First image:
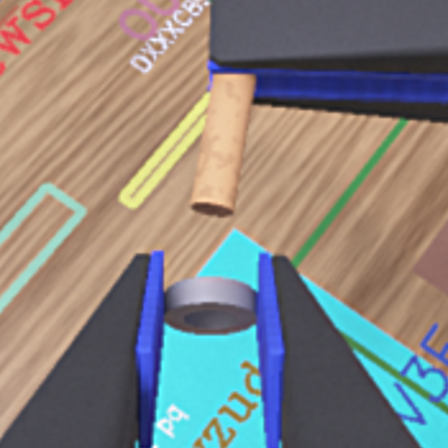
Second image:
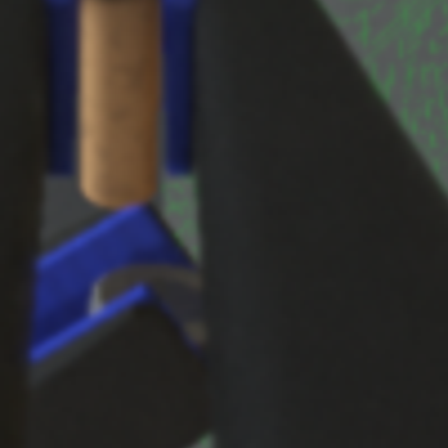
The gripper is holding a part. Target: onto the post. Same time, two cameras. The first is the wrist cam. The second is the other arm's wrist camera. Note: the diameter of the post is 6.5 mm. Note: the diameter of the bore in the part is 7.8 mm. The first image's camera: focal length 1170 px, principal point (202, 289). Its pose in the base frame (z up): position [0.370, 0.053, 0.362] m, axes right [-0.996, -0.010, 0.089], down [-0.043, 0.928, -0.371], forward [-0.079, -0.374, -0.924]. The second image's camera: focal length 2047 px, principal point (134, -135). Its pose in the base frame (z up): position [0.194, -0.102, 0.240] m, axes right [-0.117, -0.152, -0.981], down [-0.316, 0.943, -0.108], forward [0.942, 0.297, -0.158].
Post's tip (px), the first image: (212, 209)
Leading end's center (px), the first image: (210, 293)
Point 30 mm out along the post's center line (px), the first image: (177, 413)
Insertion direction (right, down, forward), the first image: [0.16, -0.96, 0.23]
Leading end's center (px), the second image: (169, 300)
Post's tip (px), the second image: (120, 186)
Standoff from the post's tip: 11.3 mm
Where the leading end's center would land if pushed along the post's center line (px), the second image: (172, 197)
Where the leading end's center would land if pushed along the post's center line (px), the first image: (222, 220)
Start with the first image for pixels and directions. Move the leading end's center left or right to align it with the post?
Left
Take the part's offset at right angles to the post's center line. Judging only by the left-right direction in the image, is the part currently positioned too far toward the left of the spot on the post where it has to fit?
No
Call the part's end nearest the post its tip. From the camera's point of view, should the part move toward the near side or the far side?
Toward the near side.
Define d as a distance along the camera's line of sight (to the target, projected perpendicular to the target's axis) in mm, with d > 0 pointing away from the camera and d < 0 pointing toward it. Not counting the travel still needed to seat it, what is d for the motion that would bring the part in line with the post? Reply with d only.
-4.5
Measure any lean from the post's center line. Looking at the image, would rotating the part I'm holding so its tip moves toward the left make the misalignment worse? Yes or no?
Yes
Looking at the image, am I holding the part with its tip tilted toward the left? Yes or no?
Yes
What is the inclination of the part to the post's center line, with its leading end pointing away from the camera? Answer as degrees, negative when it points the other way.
9
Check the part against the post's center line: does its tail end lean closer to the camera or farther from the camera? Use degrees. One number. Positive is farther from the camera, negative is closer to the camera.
-9
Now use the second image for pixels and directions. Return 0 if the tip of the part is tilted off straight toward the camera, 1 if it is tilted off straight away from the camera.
1
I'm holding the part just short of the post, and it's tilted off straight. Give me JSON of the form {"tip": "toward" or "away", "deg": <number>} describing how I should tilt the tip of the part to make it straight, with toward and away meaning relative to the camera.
{"tip": "toward", "deg": 9}
